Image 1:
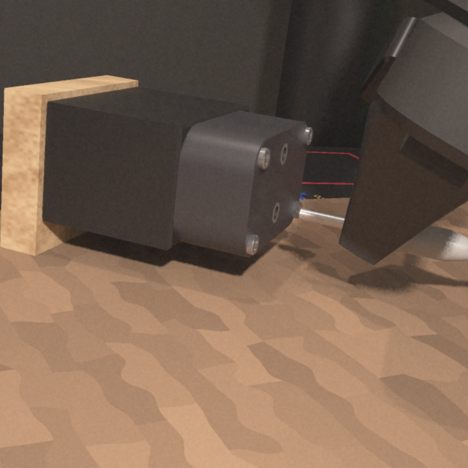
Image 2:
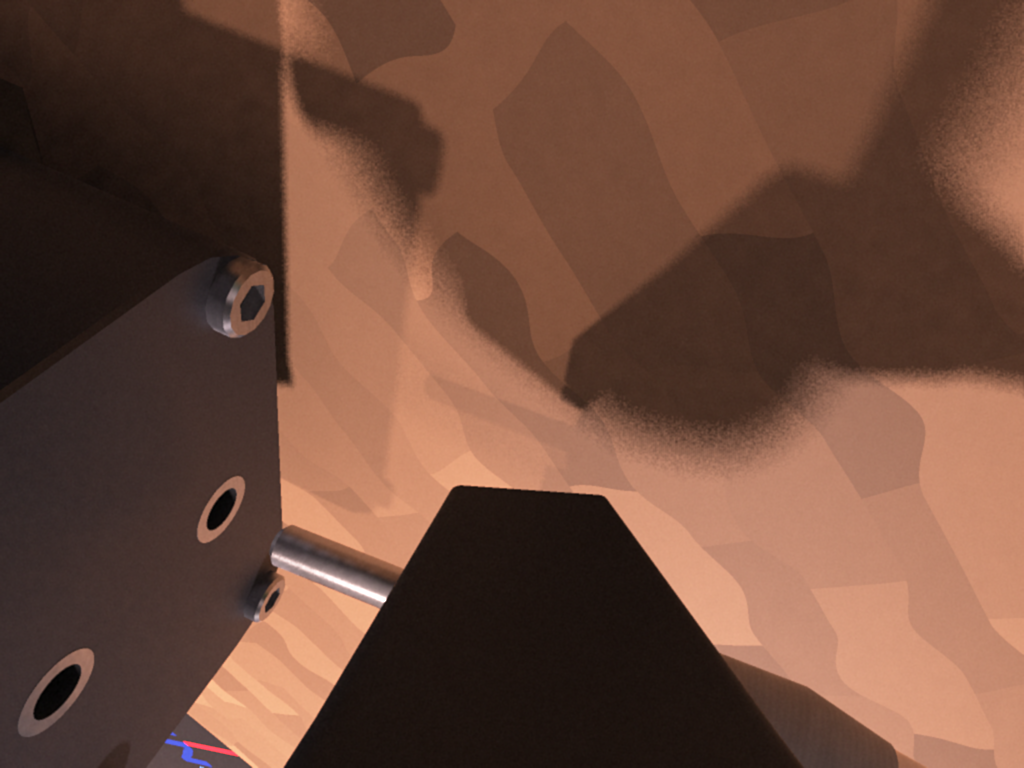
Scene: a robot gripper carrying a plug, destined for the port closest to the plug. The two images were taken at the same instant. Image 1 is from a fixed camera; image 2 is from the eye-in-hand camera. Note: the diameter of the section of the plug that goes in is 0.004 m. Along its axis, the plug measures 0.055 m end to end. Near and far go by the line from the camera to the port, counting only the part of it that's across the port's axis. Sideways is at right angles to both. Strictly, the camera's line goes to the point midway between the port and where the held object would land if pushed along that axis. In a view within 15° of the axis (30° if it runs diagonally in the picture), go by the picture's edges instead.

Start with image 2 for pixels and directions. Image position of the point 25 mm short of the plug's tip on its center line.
(528, 643)

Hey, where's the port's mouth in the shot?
(221, 509)

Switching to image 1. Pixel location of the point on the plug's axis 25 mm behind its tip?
(374, 229)

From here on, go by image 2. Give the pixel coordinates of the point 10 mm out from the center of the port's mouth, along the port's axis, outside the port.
(311, 553)

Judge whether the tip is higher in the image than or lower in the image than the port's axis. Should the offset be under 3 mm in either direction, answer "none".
none

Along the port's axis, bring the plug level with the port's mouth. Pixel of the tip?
(212, 510)

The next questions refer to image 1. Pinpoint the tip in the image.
(298, 213)

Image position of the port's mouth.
(275, 212)

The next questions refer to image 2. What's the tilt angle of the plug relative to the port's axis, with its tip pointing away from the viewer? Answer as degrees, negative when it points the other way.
+4.1

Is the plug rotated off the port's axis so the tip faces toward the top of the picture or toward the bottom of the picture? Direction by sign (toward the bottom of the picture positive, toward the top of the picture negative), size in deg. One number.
+4.0

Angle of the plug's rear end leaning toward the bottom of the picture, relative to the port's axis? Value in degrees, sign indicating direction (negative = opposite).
-4.0

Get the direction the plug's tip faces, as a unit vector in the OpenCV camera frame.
[-0.93, -0.31, 0.18]

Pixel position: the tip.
(278, 542)

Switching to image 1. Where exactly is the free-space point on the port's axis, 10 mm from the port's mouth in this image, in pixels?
(305, 219)

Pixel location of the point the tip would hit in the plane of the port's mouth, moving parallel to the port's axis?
(277, 208)

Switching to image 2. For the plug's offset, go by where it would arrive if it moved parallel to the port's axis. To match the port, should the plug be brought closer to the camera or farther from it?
Farther

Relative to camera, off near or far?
Near

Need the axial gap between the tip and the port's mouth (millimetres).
7.2 mm
